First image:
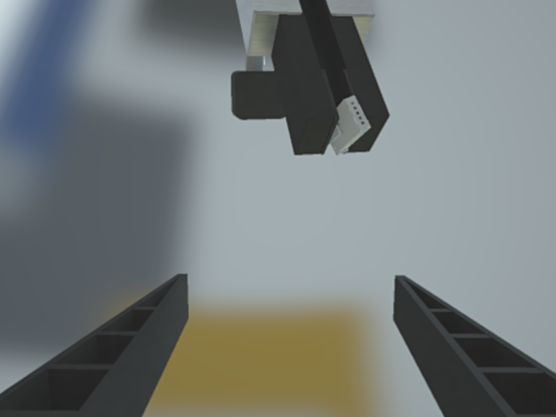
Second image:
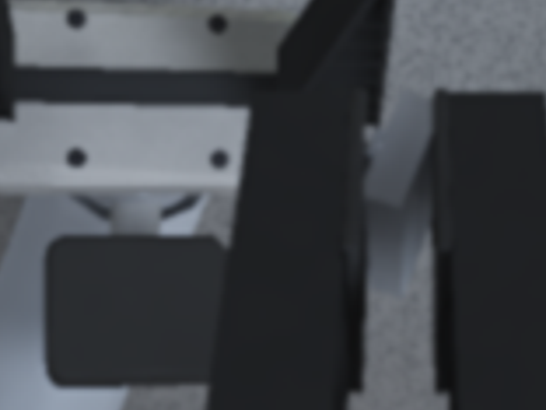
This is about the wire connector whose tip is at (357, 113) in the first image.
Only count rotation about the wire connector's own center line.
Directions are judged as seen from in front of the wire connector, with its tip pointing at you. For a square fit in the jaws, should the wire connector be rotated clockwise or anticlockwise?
Clockwise
